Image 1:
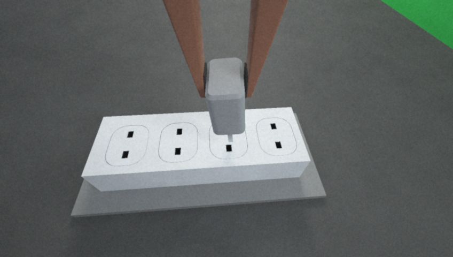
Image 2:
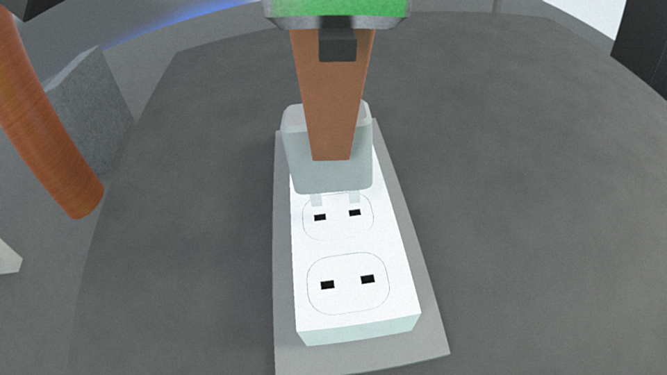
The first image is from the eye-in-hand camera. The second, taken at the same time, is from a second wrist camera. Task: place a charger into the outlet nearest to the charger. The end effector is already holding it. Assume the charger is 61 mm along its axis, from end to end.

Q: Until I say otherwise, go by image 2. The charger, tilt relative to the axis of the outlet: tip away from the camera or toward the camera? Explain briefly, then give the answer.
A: If it were straight, the charger would be seen about 39° from end-on
It's seen about 44° from end-on
Its rear end leans 44 - 39 = 5° away from the camera, so its tip points toward the camera
Answer: Toward
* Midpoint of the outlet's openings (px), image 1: [227, 138]
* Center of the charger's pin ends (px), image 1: [230, 129]
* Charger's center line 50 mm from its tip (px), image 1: [225, 87]
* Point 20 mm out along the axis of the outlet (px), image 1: [228, 125]
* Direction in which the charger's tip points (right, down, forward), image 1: [0.08, 0.61, 0.79]
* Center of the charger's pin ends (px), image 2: [335, 203]
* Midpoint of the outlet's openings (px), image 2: [337, 214]
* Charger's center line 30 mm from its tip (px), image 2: [331, 163]
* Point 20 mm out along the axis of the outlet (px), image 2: [335, 194]
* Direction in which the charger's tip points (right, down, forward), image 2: [0.09, 0.73, 0.68]
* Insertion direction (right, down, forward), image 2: [0.08, 0.67, 0.74]
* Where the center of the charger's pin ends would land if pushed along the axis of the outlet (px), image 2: [337, 217]
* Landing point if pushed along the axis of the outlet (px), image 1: [230, 138]

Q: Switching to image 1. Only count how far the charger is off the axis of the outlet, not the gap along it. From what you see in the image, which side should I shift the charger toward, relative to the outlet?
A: The left

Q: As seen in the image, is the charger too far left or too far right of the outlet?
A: Too far right

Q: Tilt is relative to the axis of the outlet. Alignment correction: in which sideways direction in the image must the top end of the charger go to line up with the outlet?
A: Right

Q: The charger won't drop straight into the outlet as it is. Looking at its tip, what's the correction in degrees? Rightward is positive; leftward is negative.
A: -5°
